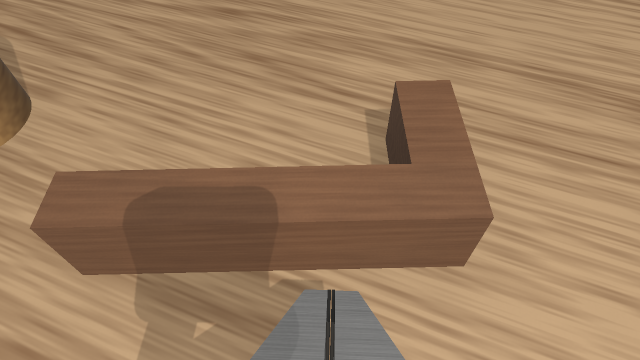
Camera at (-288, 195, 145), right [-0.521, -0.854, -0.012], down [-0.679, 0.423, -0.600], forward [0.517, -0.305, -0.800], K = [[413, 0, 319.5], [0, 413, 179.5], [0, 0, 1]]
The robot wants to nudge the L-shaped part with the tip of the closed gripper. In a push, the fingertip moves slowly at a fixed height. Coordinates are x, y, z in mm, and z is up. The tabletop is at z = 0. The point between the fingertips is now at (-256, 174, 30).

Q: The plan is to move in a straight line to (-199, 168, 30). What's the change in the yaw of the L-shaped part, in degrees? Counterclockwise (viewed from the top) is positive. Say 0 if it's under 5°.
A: -20

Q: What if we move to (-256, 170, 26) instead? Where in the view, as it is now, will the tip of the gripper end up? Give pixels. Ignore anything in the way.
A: (340, 312)
